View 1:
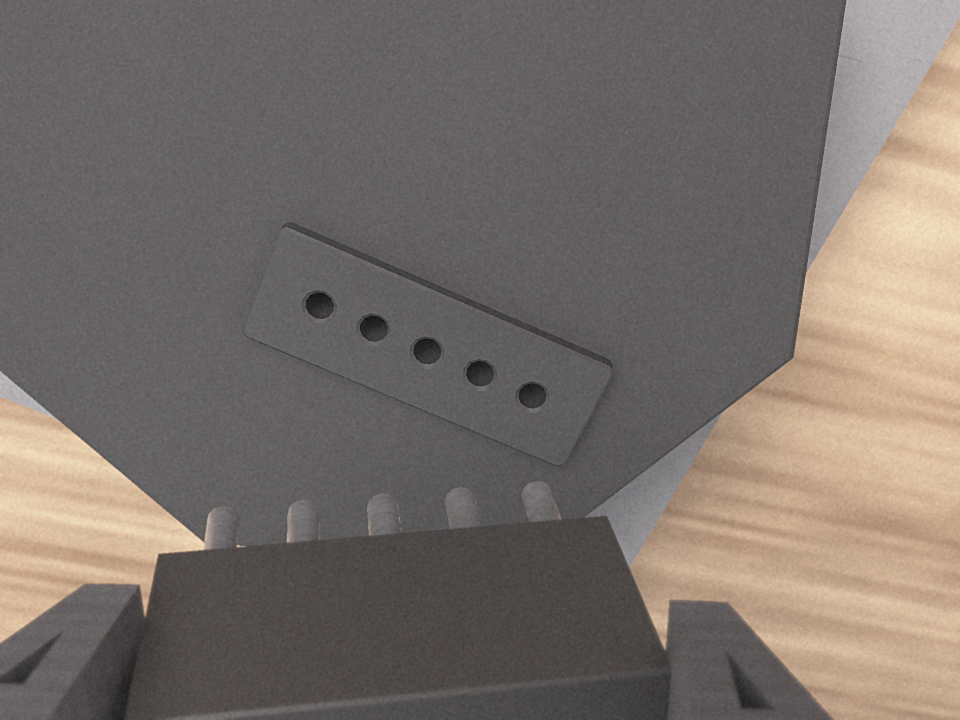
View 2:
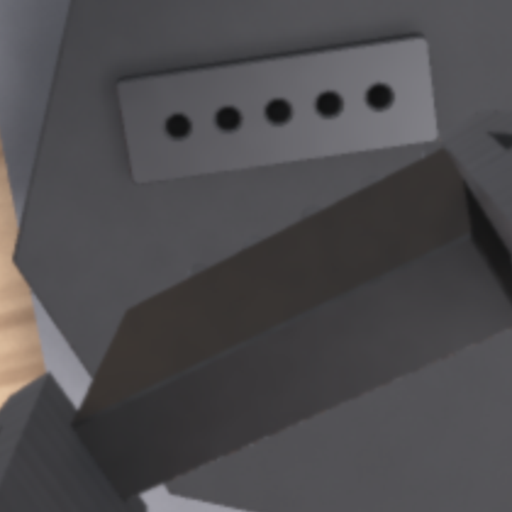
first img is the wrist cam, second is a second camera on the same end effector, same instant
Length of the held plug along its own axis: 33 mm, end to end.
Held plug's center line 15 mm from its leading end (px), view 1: [392, 598]
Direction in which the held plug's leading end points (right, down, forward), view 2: [0.19, -0.25, 0.95]
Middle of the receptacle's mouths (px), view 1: [426, 352]
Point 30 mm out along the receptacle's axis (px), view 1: [400, 457]
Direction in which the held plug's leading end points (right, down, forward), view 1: [-0.14, -0.44, 0.89]

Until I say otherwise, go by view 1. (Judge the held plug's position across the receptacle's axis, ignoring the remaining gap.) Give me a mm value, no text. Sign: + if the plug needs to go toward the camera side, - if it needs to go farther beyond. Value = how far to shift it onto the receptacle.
-1

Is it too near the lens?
Yes
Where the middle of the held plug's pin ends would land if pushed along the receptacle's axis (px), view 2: [283, 117]

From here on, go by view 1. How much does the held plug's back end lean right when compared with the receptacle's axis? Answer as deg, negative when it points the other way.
11
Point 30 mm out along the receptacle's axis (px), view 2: [296, 174]
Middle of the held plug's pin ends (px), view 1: [382, 506]

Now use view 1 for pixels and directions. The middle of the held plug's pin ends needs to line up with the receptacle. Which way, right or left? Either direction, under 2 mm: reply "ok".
ok

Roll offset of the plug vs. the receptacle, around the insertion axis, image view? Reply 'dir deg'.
ccw 24

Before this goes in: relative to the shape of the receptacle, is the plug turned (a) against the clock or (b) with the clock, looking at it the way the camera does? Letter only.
a
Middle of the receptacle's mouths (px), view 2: [278, 112]
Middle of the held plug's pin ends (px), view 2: [314, 217]
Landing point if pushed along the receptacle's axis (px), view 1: [425, 344]
